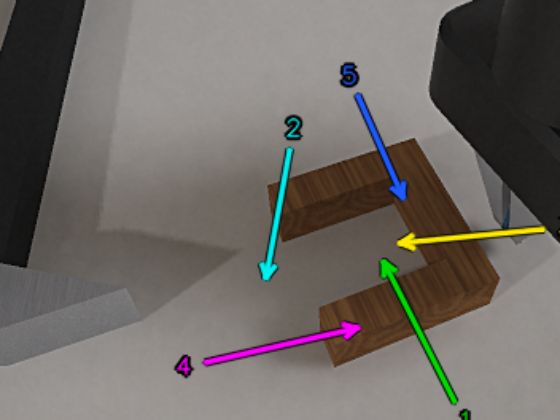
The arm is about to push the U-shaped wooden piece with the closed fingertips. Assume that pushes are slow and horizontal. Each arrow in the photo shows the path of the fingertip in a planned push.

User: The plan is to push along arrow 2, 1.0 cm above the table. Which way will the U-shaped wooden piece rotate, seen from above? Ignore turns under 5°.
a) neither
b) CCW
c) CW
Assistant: b
